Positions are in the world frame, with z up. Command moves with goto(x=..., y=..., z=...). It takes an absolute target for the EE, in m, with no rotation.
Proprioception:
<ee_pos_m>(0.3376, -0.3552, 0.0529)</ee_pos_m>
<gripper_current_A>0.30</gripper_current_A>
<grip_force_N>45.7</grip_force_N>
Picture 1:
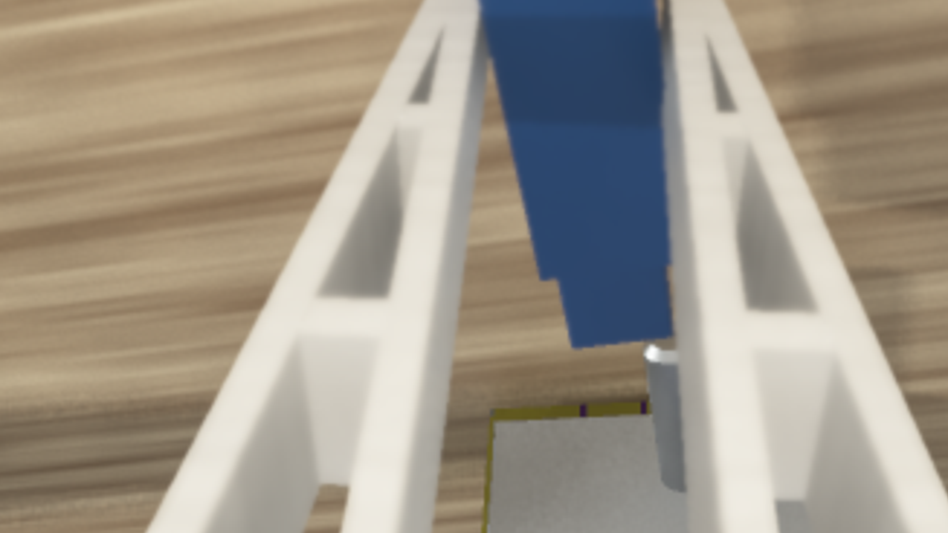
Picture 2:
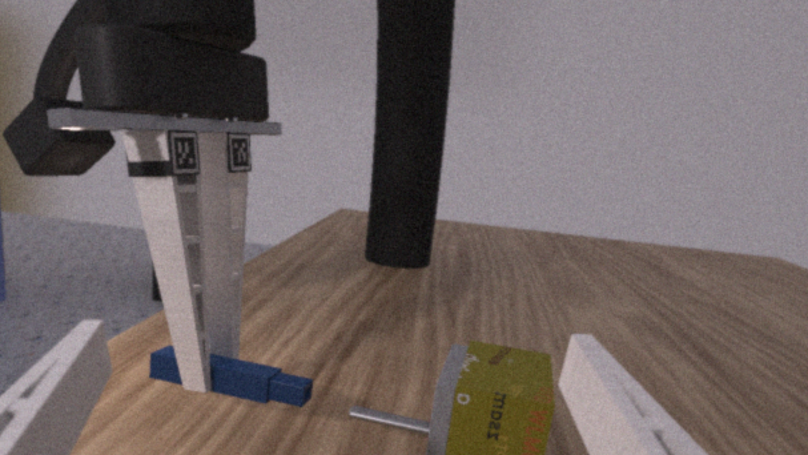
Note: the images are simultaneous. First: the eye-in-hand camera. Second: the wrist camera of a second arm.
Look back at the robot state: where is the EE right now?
(0.3376, -0.3552, 0.0529)

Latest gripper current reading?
0.30 A

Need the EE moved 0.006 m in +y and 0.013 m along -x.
goto(x=0.3246, y=-0.3492, z=0.0529)
